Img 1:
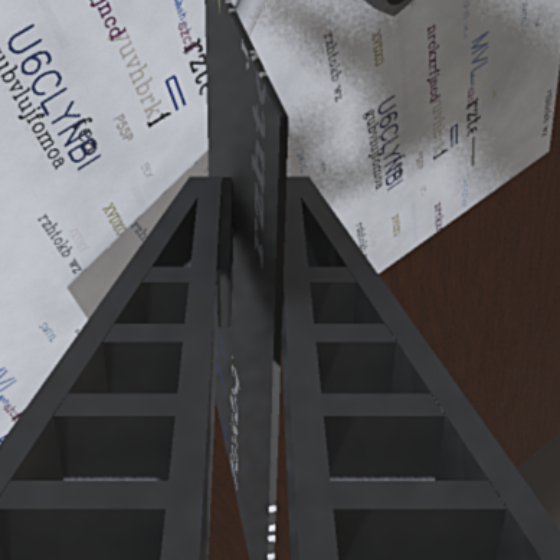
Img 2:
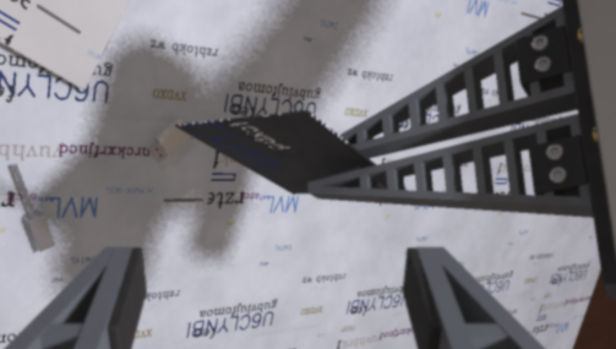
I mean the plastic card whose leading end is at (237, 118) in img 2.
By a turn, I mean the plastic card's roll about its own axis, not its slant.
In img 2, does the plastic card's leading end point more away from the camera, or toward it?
toward

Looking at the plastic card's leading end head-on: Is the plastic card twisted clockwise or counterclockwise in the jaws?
clockwise

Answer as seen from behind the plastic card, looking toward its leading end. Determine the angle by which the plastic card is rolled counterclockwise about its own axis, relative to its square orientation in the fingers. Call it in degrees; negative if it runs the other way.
10

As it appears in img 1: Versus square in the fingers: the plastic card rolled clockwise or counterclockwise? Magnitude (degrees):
counterclockwise, 10°
